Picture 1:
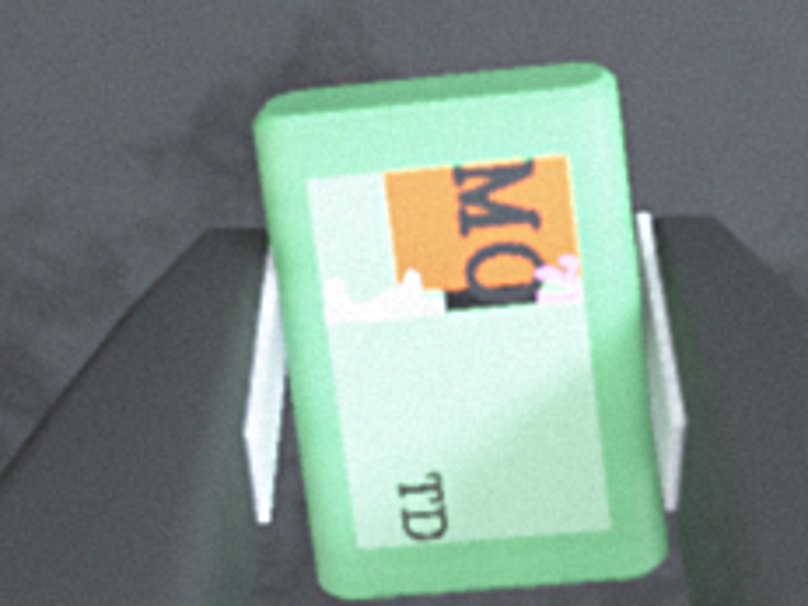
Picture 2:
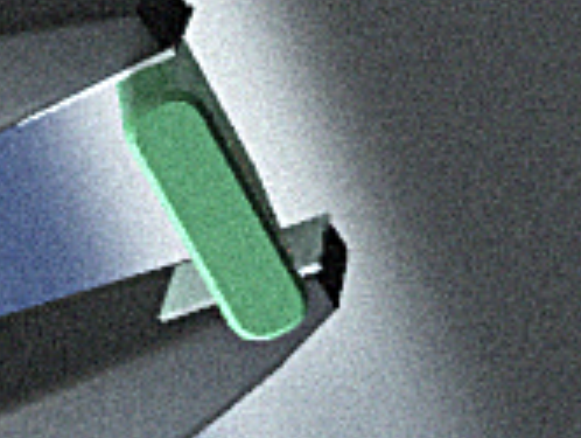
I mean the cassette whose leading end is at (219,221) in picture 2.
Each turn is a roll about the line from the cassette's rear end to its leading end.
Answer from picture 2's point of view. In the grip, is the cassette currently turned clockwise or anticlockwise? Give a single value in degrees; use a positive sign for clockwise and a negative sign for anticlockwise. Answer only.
4

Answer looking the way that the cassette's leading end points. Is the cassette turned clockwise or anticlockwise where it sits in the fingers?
Anticlockwise
